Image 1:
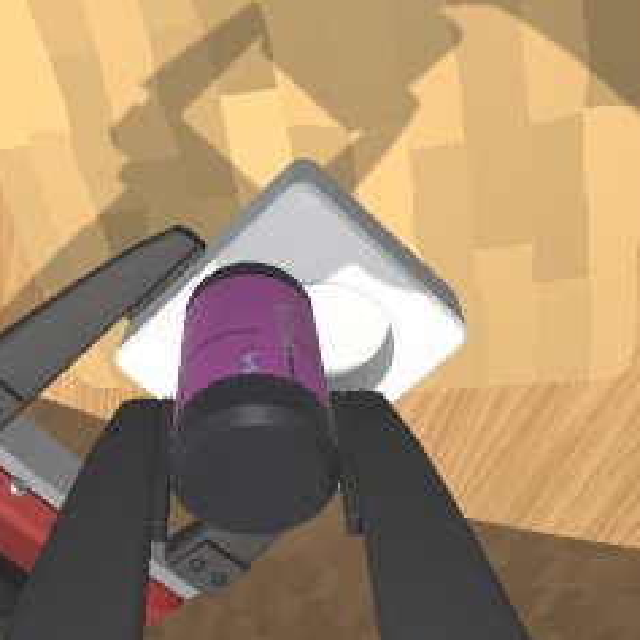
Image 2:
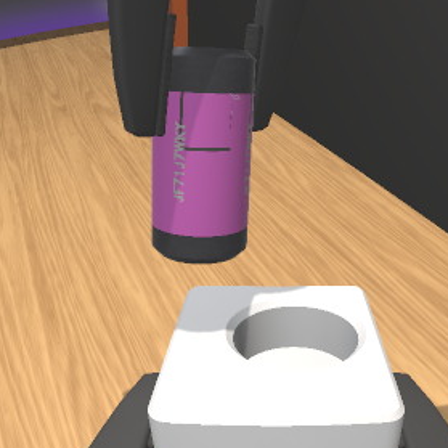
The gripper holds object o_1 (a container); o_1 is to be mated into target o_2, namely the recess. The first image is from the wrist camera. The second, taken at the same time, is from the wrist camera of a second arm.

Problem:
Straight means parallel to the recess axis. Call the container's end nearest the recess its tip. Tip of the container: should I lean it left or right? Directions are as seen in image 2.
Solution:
Right.

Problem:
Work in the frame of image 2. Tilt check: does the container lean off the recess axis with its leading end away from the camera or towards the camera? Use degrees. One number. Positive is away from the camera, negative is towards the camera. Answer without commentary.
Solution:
-3

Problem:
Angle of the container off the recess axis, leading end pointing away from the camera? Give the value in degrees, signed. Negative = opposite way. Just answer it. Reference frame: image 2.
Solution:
-3

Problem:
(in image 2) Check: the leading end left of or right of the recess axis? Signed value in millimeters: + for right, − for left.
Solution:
-25.3

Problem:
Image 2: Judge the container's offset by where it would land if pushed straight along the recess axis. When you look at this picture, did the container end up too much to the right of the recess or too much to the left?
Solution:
left

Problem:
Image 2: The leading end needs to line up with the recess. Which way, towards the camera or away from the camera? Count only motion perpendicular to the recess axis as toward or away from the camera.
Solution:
Towards

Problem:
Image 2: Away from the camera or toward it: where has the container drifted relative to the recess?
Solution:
Away from it
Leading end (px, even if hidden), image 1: (249, 315)
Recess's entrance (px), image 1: (320, 354)
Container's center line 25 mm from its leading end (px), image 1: (251, 383)
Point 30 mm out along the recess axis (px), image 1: (322, 431)
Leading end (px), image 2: (199, 250)
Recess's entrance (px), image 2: (295, 329)
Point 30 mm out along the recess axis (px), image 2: (297, 225)
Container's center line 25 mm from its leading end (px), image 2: (201, 156)
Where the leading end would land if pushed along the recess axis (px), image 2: (203, 319)
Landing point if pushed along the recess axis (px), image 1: (255, 269)

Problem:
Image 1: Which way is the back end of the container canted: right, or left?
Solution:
It's canted right.
